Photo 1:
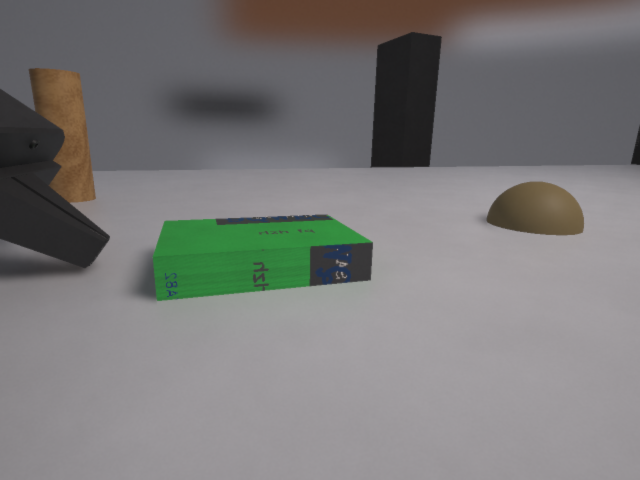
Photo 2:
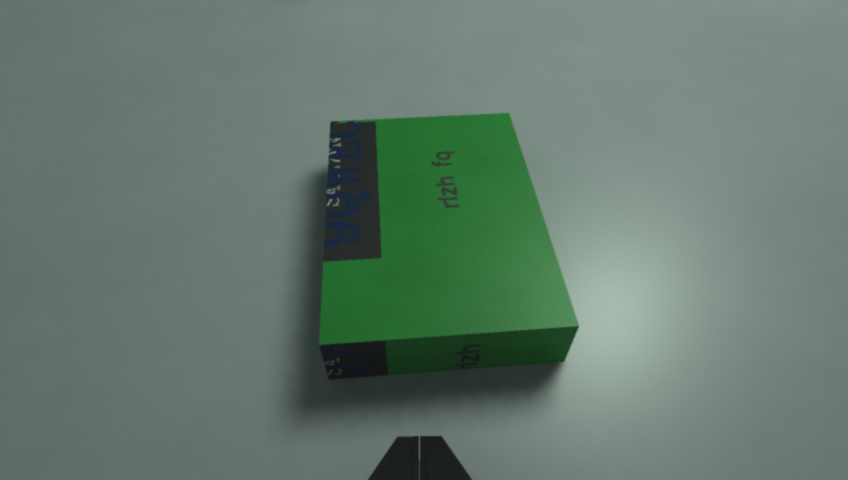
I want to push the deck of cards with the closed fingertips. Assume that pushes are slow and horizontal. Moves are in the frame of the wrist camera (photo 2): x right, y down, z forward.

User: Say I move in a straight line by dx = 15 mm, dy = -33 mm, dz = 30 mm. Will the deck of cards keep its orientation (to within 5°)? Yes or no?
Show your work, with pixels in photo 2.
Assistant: The push goes from (419, 465) to (473, 302).
In photo 2, it goes mostly up.
The center of mass is at (432, 226).
The push's line passes right of the center of mass.
Pushing up, right of the center of mass, turns it counterclockwise.
Answer: No
